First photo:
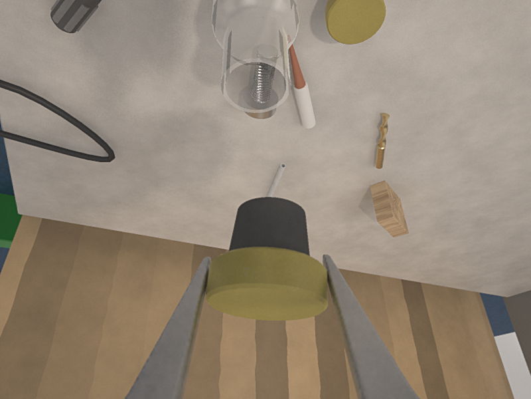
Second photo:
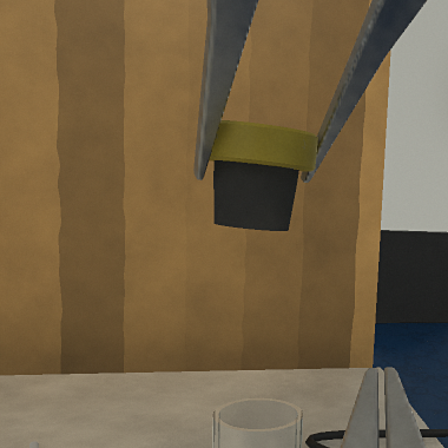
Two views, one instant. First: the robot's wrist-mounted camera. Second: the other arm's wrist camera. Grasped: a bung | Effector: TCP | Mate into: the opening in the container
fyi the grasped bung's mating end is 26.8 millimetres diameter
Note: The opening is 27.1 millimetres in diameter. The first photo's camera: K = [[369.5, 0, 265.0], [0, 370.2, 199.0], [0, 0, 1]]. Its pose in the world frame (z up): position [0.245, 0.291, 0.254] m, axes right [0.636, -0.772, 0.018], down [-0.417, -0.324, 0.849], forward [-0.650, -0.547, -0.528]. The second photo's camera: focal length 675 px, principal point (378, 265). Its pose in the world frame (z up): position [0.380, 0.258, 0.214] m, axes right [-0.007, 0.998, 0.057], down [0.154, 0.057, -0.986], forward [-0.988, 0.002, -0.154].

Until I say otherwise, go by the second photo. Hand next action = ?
Tilt the bung's tail end 3° left and 3° toward the camera, pivoting on its leading end. Shift the bung 4 mm right and 3 mm away from the camera. Then push it straight in.
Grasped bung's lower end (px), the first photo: (271, 214)
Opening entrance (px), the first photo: (255, 87)
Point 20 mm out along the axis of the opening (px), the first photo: (256, 120)
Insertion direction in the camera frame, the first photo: [-0.02, -0.85, 0.53]
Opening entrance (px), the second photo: (258, 413)
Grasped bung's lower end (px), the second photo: (251, 227)
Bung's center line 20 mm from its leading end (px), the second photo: (257, 165)
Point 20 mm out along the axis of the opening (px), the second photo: (260, 358)
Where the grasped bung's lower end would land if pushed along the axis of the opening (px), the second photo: (246, 417)
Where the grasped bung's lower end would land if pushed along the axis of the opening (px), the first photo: (267, 86)
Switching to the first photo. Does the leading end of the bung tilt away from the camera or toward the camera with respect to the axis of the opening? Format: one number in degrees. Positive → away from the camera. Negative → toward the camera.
-1
